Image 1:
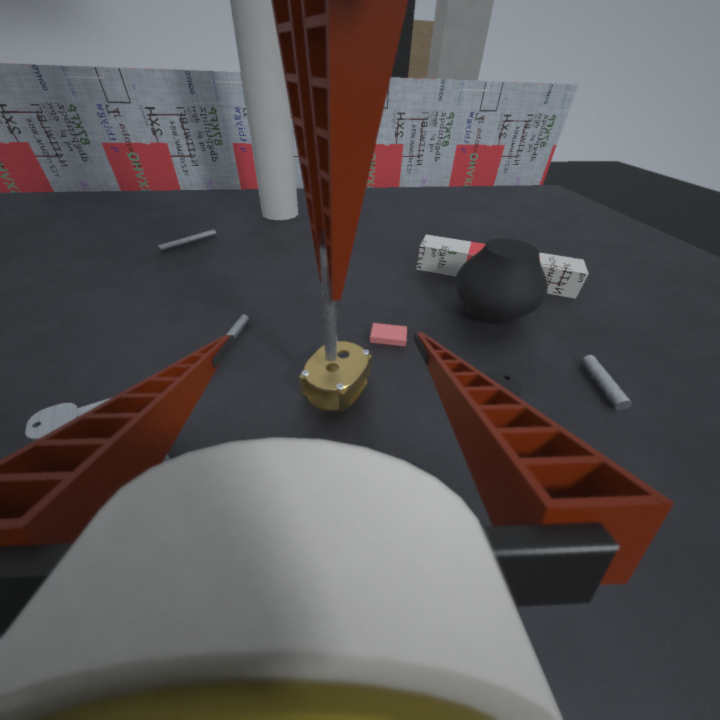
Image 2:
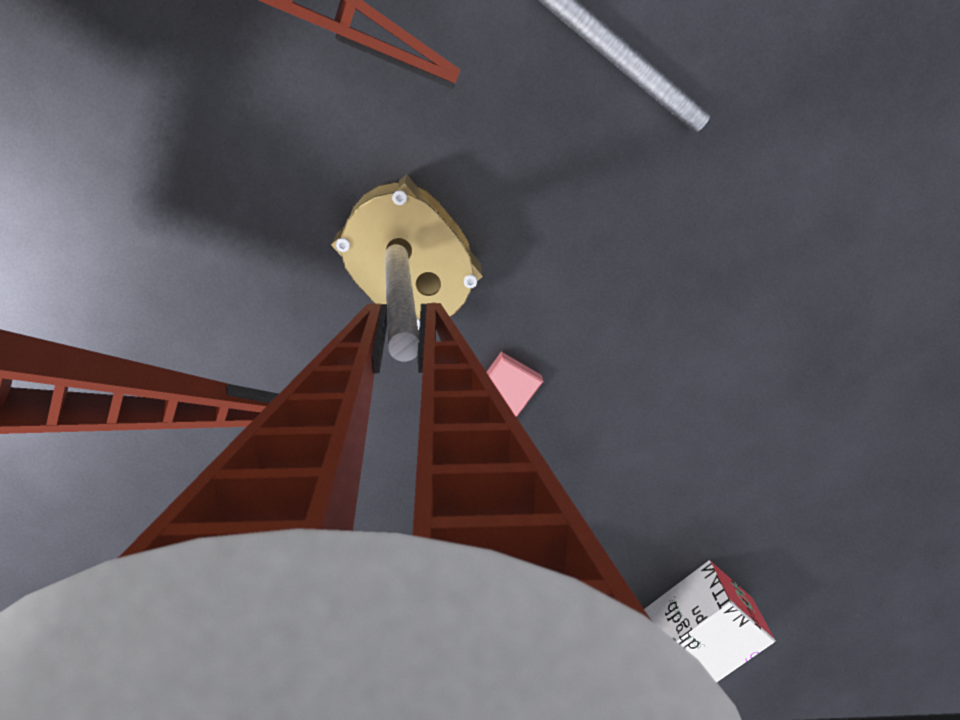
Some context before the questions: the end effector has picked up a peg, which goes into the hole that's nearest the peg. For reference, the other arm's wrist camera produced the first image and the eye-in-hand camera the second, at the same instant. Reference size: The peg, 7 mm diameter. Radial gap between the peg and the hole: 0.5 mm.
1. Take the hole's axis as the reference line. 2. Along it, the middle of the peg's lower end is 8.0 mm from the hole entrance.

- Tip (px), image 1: (331, 358)
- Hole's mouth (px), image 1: (332, 367)
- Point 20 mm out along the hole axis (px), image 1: (331, 340)
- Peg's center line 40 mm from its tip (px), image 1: (329, 294)
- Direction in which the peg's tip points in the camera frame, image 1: [-0.02, 0.80, 0.60]
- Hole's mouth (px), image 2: (399, 250)
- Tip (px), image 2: (396, 255)
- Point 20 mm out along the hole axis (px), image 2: (395, 270)
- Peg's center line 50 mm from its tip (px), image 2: (402, 321)
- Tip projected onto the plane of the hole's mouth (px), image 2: (397, 248)
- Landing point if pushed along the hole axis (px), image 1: (331, 368)
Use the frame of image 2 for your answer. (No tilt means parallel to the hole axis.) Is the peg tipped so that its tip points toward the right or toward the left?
Its tip points toward the left.
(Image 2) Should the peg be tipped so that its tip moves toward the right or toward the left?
Its tip should move toward the right.
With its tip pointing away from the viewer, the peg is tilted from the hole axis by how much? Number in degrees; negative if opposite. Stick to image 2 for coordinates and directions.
-1
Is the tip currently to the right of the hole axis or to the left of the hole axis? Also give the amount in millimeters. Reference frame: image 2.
Left, 0.6 mm
